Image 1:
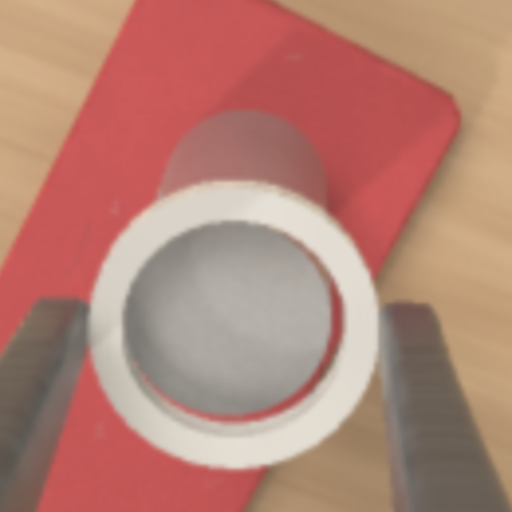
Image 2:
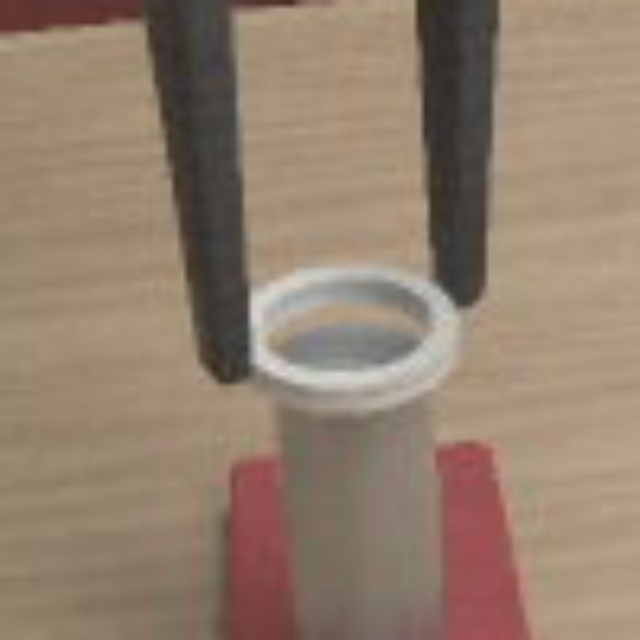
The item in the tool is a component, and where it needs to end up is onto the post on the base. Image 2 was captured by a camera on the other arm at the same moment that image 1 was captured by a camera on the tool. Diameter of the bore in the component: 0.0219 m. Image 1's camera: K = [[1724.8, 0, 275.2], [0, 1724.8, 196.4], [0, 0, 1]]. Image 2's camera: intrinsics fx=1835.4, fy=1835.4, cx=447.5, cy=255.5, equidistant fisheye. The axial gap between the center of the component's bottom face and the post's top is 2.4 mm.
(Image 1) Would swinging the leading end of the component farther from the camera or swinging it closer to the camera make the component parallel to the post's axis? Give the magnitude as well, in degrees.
Closer, 3.3°
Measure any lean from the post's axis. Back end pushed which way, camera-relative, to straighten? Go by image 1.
Away from the camera.
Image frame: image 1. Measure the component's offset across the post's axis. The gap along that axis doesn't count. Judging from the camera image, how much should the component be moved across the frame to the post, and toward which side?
0.8 mm toward the left
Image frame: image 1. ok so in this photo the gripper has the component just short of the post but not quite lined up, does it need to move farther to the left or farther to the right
farther to the left
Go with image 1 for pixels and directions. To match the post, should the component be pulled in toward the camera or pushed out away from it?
Pushed out
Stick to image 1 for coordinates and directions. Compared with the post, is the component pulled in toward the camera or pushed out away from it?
Pulled in
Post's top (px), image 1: (226, 318)
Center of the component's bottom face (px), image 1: (234, 318)
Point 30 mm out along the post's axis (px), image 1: (209, 438)
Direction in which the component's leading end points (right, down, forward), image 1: [-0.01, -0.21, 0.98]
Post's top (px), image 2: (351, 361)
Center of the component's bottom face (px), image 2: (347, 350)
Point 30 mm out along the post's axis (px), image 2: (339, 147)
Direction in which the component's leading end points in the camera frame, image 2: [0.02, 0.86, 0.52]
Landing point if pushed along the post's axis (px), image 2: (348, 366)
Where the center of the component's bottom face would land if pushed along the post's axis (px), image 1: (235, 310)
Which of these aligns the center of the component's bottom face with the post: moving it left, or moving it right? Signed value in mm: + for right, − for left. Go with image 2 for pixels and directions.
0.4
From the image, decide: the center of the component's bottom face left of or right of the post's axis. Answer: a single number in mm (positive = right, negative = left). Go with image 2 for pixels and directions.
-0.4
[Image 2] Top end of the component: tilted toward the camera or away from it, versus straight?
Toward
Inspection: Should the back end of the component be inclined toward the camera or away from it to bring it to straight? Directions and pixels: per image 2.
The back end should be inclined 3.6° away from the camera.
